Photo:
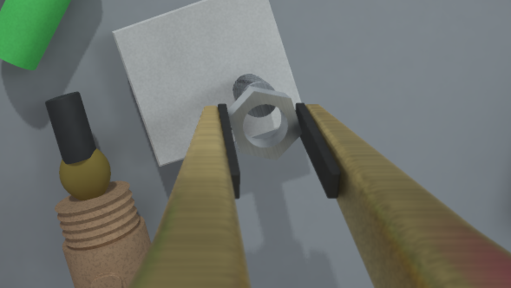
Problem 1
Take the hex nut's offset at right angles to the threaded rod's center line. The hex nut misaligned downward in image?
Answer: Yes
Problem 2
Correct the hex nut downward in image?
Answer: No
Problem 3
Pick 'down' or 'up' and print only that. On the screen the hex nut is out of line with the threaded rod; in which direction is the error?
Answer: down
